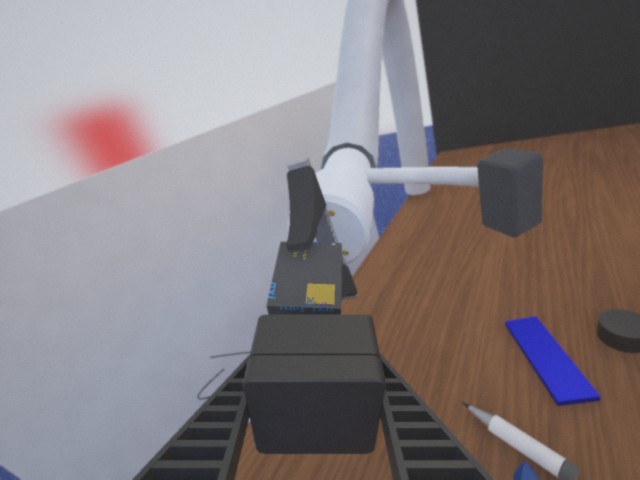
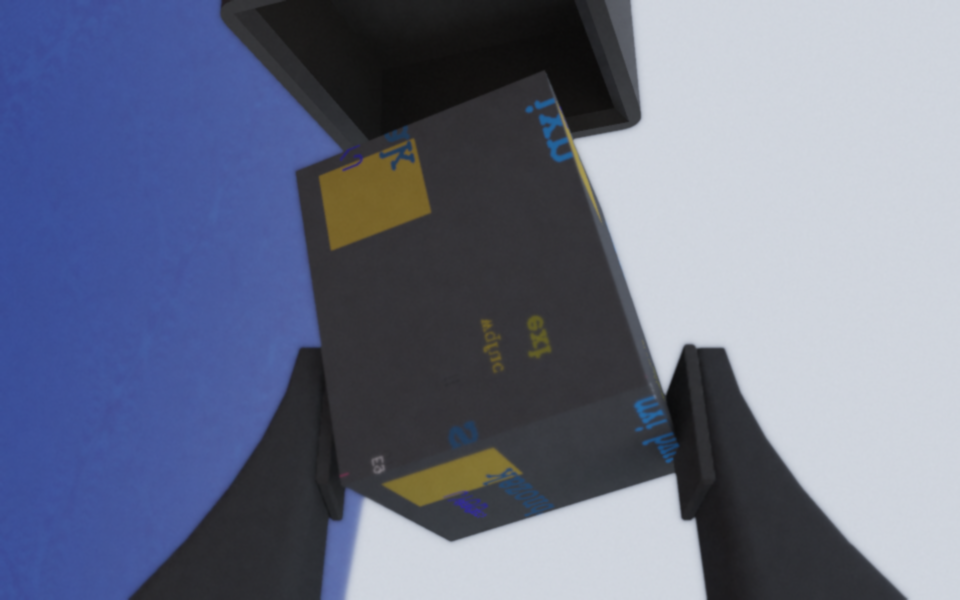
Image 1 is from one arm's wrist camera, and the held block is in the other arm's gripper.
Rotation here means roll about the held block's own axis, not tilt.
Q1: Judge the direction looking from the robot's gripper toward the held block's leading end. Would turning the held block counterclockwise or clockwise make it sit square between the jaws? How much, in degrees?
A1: Clockwise, 19 degrees
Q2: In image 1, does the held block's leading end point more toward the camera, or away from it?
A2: Toward
